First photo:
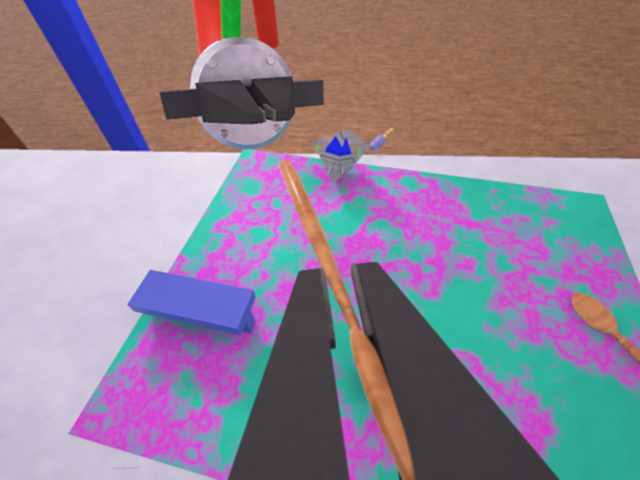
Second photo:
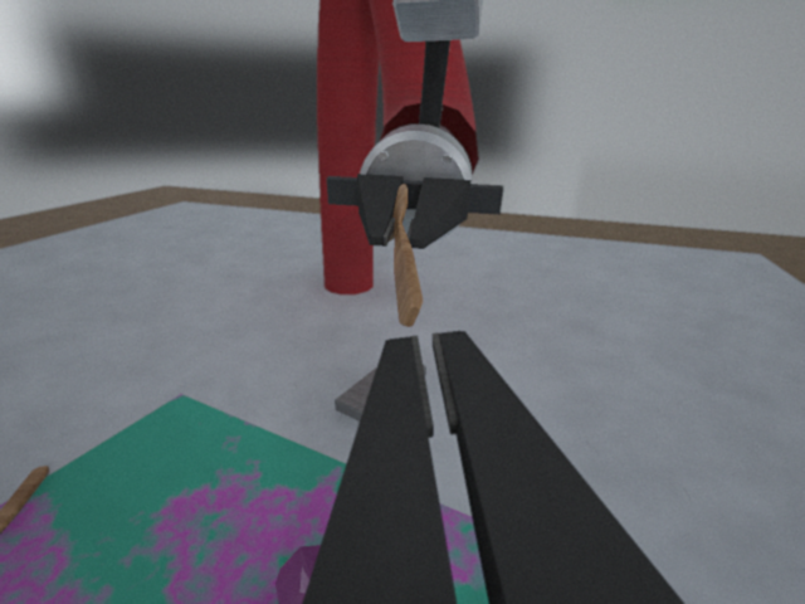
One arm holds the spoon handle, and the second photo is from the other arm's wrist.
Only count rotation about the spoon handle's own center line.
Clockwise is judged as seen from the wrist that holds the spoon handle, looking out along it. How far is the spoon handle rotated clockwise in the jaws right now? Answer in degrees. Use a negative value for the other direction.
-20
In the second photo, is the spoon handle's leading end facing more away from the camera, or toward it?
Toward
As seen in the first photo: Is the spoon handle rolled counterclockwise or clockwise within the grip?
Counterclockwise
